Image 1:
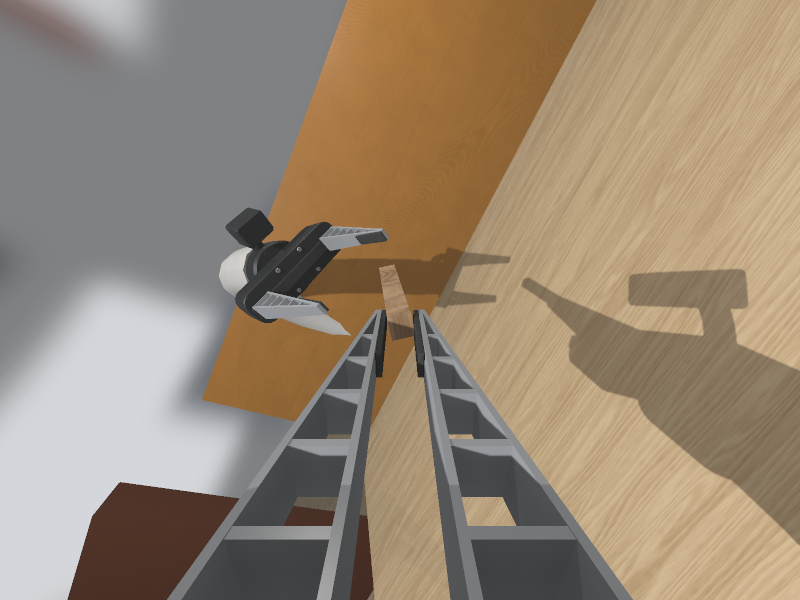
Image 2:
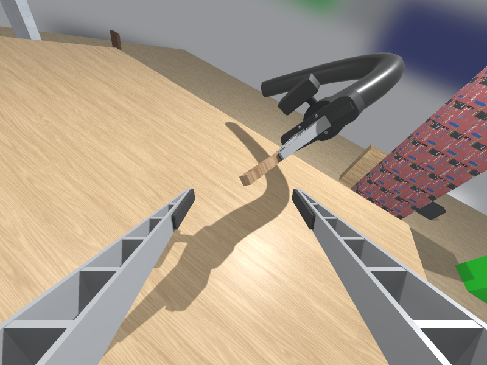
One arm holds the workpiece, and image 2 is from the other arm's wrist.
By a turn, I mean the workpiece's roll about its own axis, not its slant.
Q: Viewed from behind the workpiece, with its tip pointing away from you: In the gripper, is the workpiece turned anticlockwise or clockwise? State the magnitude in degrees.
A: 10° anticlockwise

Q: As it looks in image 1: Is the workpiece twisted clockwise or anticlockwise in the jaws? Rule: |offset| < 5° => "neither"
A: Anticlockwise

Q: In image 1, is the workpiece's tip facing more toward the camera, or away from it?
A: Away

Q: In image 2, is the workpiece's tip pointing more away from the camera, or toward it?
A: Toward

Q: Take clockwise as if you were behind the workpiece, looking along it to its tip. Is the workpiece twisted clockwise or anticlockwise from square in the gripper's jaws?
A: Anticlockwise
